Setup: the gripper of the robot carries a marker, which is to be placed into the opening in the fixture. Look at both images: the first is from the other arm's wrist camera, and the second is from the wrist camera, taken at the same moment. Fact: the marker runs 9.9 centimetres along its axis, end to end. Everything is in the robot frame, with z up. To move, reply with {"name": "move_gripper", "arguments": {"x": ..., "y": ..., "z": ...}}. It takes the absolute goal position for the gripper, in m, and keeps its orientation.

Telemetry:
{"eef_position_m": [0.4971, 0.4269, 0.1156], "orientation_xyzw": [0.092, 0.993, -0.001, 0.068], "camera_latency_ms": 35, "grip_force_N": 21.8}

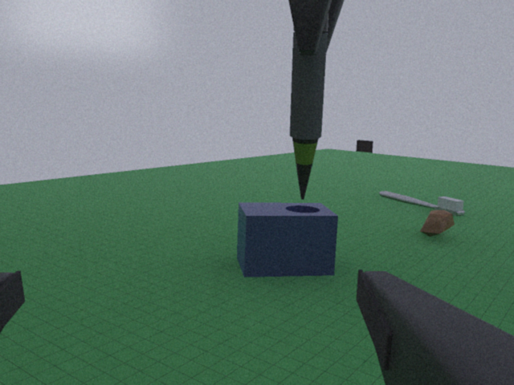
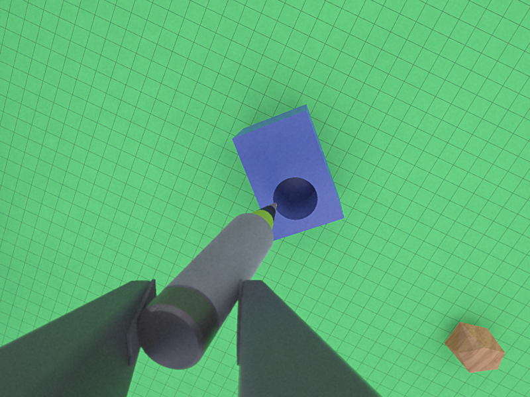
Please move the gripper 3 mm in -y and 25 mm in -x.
{"name": "move_gripper", "arguments": {"x": 0.4721, "y": 0.4239, "z": 0.1156}}
